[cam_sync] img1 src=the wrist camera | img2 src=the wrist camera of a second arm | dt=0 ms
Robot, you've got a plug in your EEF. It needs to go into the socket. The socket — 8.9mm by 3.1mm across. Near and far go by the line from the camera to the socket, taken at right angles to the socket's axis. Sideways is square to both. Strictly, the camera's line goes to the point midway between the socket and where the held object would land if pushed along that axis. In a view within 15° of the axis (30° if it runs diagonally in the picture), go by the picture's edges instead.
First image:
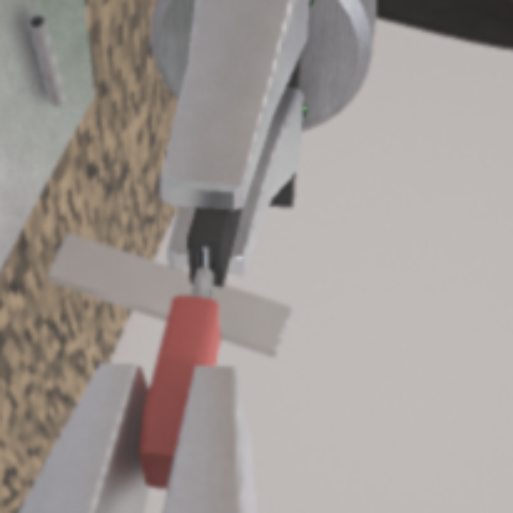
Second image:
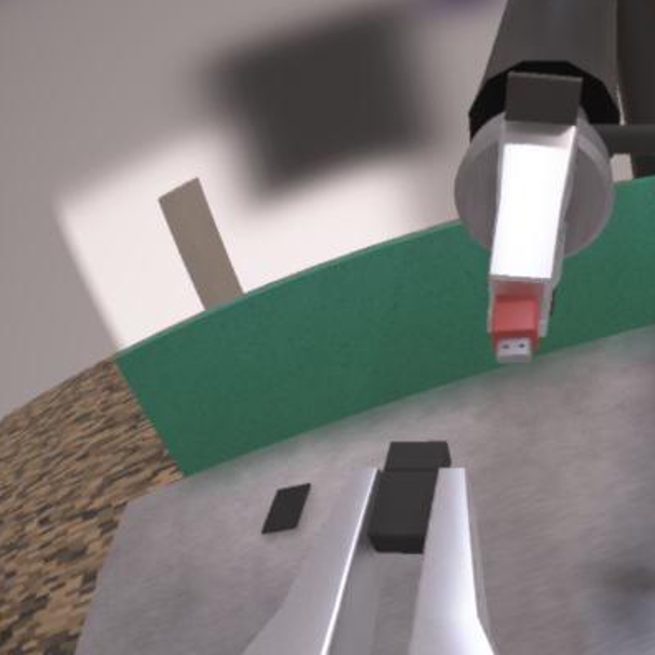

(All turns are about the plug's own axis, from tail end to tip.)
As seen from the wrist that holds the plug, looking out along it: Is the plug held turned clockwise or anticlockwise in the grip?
clockwise
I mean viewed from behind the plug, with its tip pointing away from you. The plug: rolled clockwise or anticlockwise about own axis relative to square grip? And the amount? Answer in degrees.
clockwise, 7.7 degrees
